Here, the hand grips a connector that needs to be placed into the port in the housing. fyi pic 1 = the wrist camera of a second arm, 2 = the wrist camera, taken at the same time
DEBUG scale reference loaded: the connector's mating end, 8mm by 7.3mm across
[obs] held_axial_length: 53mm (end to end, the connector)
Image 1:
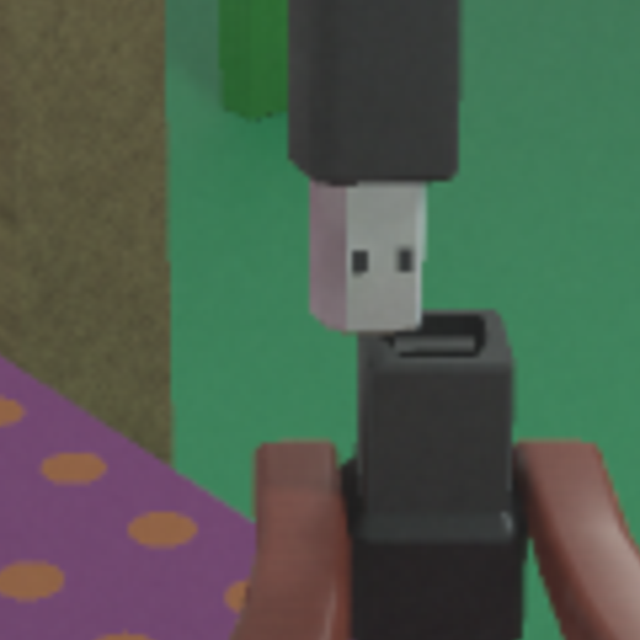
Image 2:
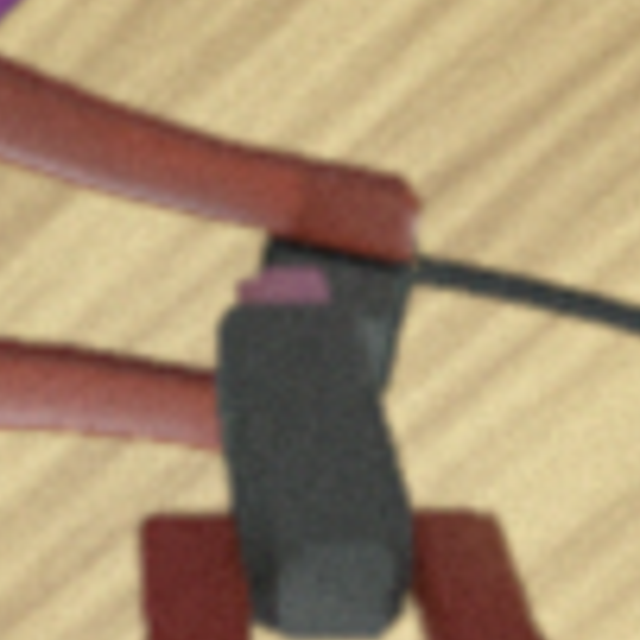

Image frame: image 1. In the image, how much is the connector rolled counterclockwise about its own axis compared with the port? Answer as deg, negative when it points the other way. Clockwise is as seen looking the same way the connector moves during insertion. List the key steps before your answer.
Across its tip, its midline runs from [319, 323] to [419, 319]
Matched to the port, that would run from [318, 321] to [420, 321]
So it's rolled about 11° counterclockwise
=> 11
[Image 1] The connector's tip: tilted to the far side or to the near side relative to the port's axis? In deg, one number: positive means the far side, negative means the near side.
-10
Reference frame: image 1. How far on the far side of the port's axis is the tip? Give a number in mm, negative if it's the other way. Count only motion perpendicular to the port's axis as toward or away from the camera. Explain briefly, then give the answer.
Image 1: tip at [369, 321], port at [435, 335]
Image 2: tip at [276, 312], port at [313, 370]
Let g be the gap along the axis, d the offset away from image 1's camera, and s the offset to the right in image 1
s ≈ -5.2 mm
In image 1 it looks 0.9 mm out along the axis: 0.91 g + 0.41 d + 0.01 s = 0.9
In image 2 it looks -4.2 mm across the axis (right is positive): 1.0 d - 0.06 s = -4.2
Solving: g = 3.1 mm, d = -4.5 mm
=> -4.5
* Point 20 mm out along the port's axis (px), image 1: [441, 99]
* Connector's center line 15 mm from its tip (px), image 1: [371, 133]
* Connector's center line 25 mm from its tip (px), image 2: [300, 428]
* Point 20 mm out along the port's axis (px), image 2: [292, 454]
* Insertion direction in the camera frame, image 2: [0.21, -0.30, 0.93]
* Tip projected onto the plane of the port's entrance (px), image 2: [279, 300]
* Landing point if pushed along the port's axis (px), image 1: [368, 357]
